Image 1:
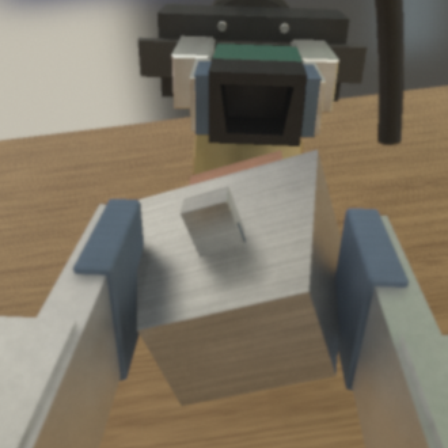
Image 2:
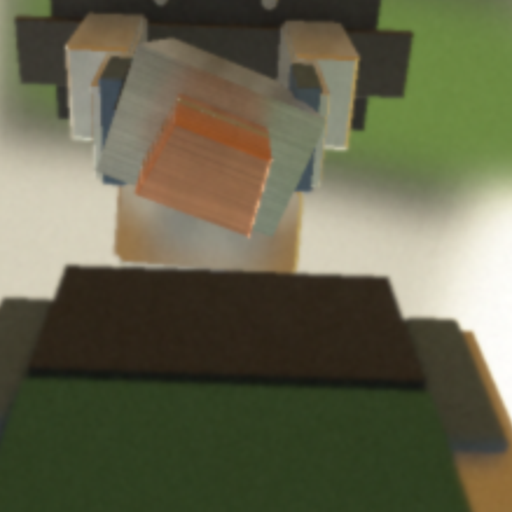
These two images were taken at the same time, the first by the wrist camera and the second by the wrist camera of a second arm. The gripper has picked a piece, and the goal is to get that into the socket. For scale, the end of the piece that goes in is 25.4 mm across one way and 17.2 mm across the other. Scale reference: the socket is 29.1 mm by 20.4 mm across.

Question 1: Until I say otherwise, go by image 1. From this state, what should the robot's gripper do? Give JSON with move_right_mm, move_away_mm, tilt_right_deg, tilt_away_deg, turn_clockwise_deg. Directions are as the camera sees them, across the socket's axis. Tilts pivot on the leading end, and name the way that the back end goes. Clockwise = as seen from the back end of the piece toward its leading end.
{"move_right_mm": 3.2, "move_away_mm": 0.8, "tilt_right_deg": 0, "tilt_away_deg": 0, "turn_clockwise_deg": 20}
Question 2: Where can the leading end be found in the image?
(245,188)
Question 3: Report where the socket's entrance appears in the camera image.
(255,110)
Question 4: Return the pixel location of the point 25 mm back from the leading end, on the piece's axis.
(243,238)
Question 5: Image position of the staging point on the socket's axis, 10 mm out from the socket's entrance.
(255,119)
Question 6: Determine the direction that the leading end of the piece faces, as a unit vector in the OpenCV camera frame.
[0.03, -0.51, 0.86]
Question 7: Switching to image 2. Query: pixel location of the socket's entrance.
(222,373)
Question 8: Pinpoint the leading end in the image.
(207,181)
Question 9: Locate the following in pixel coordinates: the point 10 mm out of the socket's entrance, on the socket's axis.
(222,332)
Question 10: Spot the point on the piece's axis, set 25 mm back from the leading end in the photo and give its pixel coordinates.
(209,140)
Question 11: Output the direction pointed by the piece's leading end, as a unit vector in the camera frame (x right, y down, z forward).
[-0.01, 0.53, -0.85]
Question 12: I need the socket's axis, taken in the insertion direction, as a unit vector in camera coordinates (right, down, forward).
[-0.01, 0.53, -0.85]
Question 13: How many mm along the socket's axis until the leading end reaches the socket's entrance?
69 mm
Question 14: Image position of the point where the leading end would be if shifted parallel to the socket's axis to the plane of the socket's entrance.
(197,377)
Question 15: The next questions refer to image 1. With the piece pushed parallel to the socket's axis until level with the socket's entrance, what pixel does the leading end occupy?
(248,108)
